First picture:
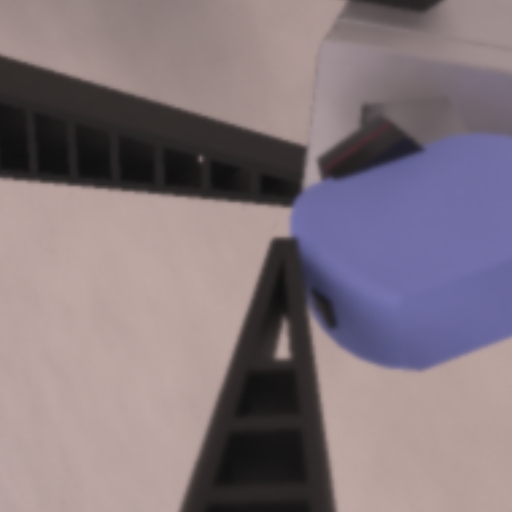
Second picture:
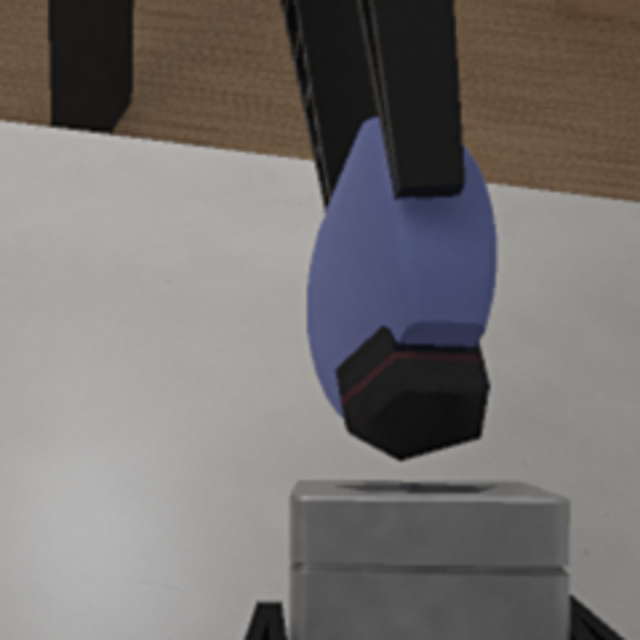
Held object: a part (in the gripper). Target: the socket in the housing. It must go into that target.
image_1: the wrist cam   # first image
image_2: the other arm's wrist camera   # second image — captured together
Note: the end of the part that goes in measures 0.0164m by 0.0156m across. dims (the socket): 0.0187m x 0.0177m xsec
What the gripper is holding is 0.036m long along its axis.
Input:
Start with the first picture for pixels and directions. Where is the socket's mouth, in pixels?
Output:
(415, 154)

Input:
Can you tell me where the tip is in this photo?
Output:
(372, 174)

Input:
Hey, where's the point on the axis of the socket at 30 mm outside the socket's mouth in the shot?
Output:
(374, 272)

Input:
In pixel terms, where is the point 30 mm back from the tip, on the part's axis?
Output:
(475, 278)

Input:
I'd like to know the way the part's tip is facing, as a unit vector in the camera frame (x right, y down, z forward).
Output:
[-0.25, -0.28, 0.93]

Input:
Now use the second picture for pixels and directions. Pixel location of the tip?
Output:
(424, 425)

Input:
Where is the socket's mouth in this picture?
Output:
(417, 488)

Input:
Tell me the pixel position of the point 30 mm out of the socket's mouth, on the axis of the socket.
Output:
(418, 224)

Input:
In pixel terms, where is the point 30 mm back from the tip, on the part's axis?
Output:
(379, 218)

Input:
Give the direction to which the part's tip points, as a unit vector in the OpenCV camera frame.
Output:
[0.08, 0.85, -0.52]

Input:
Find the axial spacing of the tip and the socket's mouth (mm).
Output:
7.2 mm

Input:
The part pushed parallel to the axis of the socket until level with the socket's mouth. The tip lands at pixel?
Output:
(424, 490)

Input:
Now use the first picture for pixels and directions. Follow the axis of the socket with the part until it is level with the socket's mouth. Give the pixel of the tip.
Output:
(382, 149)

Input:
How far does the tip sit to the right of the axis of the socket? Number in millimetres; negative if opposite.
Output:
-4.3

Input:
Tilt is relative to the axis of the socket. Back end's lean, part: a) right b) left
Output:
a

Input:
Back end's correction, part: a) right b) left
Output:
b

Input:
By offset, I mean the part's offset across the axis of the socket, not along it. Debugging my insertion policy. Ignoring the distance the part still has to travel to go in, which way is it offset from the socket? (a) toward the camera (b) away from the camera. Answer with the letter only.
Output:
b

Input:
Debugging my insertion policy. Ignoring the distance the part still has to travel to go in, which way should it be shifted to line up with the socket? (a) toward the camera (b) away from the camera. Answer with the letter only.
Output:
a

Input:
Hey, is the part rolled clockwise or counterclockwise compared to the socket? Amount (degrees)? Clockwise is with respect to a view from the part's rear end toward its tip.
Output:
counterclockwise, 18°

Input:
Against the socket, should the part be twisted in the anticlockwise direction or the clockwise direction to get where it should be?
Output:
clockwise

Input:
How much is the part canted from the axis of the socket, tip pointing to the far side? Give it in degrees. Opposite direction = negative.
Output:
+16

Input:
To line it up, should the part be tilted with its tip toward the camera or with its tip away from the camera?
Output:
Tilt it 16° with its tip toward the camera.

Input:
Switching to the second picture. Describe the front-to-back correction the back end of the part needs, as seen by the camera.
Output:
Leaning toward the camera

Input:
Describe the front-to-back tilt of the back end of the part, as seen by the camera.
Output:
Leaning away from the camera

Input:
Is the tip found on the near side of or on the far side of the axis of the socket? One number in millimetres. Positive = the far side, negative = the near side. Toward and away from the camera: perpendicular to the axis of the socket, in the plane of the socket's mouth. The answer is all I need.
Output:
-4.4

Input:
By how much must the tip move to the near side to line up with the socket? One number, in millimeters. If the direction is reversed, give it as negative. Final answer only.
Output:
-4.4
